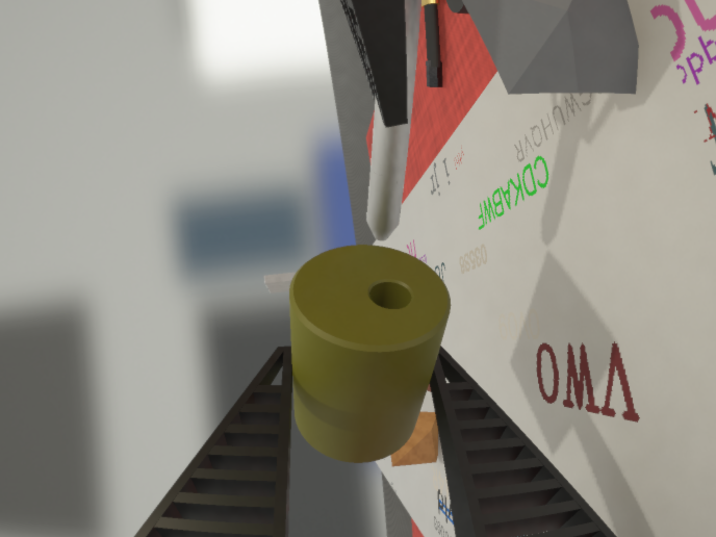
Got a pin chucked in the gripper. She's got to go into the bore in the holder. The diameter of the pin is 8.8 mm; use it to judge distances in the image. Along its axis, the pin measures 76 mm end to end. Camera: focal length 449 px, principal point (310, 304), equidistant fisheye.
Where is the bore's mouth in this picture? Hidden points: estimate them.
(390, 293)
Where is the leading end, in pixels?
(381, 237)
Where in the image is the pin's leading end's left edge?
(374, 236)
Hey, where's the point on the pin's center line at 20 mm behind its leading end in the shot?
(387, 170)
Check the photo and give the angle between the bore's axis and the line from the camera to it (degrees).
50.5
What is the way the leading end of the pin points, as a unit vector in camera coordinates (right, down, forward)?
[0.00, 0.75, 0.66]
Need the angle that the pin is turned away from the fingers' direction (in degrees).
14.7
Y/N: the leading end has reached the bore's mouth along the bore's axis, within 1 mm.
Yes
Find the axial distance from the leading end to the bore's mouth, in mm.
0.4
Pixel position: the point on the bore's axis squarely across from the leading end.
(391, 292)
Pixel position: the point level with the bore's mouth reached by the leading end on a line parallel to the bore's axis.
(380, 238)
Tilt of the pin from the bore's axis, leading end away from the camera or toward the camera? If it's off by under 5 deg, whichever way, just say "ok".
ok
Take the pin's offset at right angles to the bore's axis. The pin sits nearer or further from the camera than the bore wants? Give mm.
Further, 22.9 mm.
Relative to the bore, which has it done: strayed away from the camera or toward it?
away
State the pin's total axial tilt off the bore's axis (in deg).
0.0
